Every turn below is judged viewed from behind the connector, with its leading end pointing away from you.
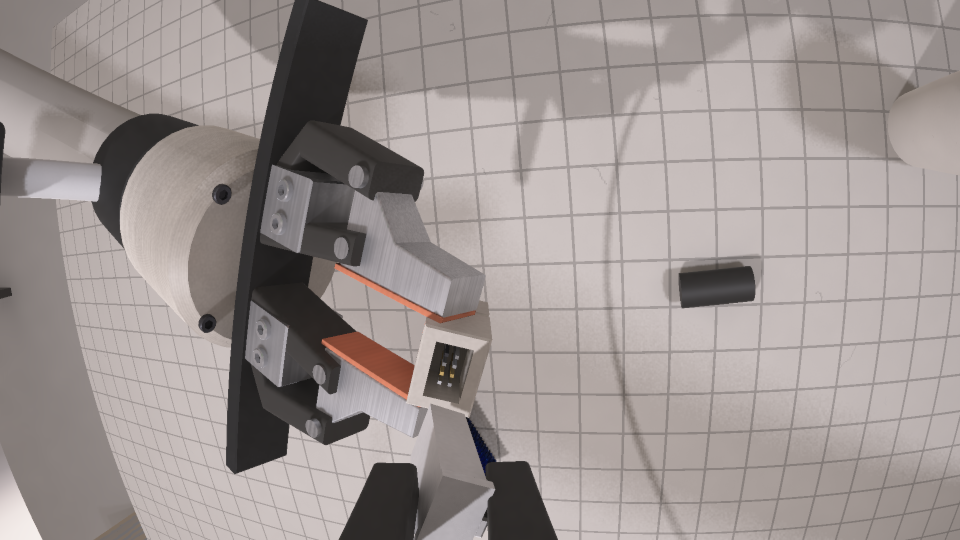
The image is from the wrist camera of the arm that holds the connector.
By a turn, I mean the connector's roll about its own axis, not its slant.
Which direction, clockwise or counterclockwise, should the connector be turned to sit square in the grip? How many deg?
Counterclockwise, 22°
